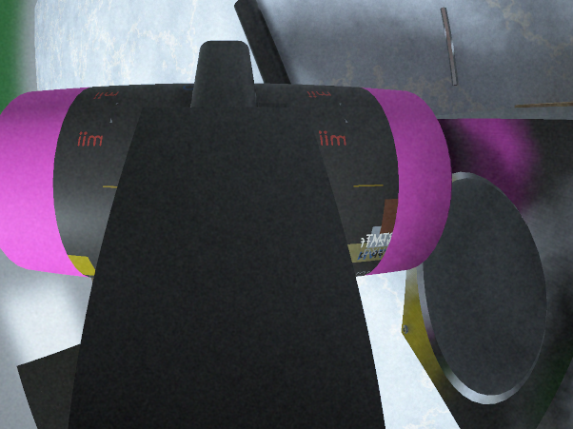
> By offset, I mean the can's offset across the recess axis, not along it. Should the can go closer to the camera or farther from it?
Closer
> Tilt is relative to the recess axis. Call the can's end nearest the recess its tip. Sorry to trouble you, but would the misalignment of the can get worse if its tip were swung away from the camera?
Yes
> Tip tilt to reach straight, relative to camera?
9° toward the camera.
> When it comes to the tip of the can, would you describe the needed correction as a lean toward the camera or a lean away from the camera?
Toward
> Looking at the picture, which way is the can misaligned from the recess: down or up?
Up
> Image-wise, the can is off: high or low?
High
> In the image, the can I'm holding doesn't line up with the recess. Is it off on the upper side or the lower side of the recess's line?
upper
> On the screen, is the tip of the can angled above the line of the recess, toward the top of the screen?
No
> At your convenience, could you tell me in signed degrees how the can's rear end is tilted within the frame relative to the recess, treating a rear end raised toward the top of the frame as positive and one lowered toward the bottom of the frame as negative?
+5°
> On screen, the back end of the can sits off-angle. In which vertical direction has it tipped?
Up
